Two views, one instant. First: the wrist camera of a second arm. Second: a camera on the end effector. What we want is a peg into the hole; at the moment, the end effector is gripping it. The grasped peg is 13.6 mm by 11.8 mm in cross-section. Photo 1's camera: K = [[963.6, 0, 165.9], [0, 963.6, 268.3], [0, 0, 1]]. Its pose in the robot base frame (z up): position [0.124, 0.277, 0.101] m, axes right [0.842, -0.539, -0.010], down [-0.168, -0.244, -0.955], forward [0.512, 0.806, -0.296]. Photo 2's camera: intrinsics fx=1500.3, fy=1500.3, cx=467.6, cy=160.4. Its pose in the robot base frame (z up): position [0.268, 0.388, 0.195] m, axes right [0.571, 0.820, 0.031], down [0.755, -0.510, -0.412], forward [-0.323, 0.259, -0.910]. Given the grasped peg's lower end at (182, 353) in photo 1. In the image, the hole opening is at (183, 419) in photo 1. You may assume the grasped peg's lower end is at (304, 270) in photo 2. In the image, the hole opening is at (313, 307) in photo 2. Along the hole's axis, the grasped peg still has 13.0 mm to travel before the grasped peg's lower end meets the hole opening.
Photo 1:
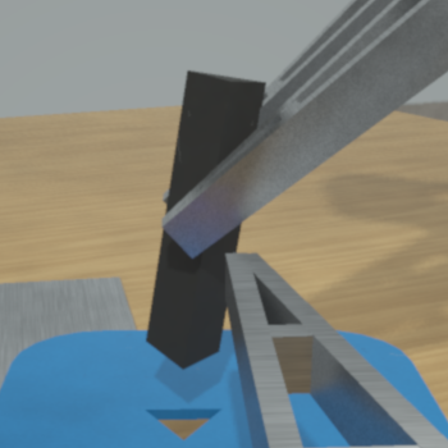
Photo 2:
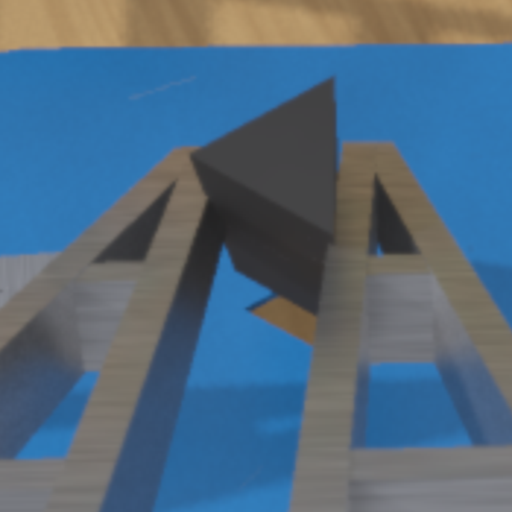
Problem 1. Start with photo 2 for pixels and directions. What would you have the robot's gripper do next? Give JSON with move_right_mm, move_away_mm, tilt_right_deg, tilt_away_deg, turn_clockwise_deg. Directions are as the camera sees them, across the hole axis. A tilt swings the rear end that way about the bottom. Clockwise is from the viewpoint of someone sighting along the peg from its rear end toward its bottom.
{"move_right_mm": 0.1, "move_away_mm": -0.1, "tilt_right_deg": 0, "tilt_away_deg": 9, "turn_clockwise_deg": 0}
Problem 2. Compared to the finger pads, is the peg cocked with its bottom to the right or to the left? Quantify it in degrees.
Left, 4 deg
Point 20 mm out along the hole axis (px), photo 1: (182, 316)
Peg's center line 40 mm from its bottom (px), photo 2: (290, 182)
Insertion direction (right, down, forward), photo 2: [-0.03, 0.41, 0.91]
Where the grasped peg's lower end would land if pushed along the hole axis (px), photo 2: (312, 307)
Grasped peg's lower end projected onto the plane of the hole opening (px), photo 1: (183, 419)
